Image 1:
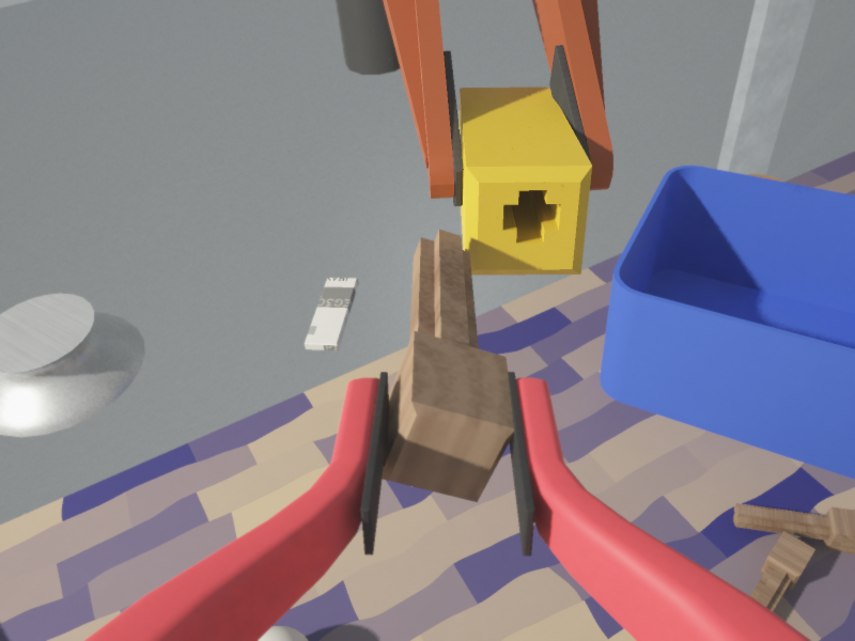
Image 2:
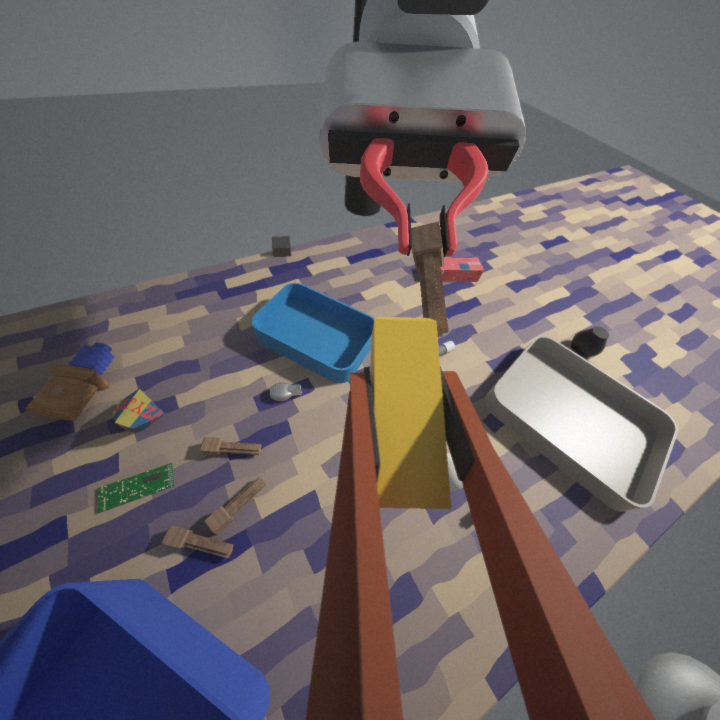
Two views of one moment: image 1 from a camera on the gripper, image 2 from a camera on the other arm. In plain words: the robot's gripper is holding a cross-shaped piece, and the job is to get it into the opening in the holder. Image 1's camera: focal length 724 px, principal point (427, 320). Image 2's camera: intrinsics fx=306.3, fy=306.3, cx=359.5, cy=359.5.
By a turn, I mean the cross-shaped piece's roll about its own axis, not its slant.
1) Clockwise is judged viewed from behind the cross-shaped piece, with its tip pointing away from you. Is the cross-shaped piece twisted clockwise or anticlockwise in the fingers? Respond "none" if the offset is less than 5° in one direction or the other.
Clockwise
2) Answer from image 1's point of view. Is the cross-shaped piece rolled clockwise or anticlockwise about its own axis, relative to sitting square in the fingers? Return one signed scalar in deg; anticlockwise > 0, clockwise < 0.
-19.6
